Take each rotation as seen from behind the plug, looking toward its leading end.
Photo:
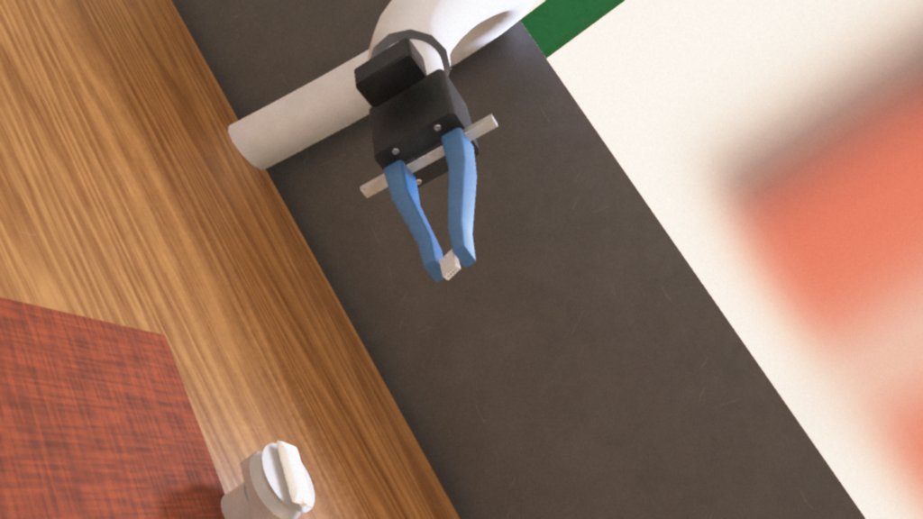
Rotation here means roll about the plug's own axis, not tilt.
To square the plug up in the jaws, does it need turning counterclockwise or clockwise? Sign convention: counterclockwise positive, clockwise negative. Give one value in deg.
17

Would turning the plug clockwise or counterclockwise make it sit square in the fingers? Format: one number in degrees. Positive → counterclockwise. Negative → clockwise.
17
